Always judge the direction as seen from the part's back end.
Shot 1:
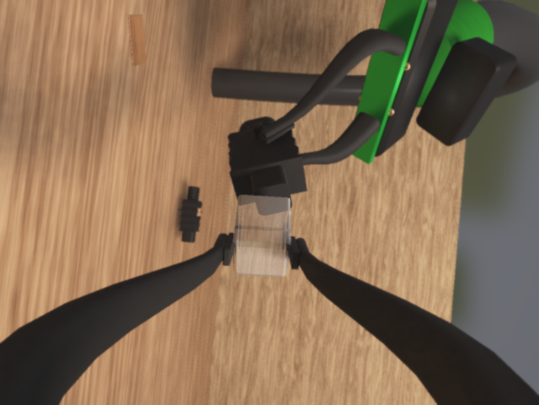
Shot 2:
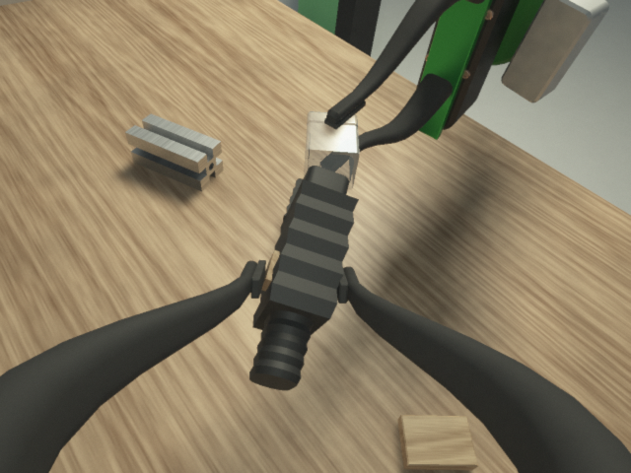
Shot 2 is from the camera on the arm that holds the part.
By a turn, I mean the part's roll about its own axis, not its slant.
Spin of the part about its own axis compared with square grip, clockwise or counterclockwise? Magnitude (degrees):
13 degrees clockwise
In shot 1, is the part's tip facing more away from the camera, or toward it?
Toward
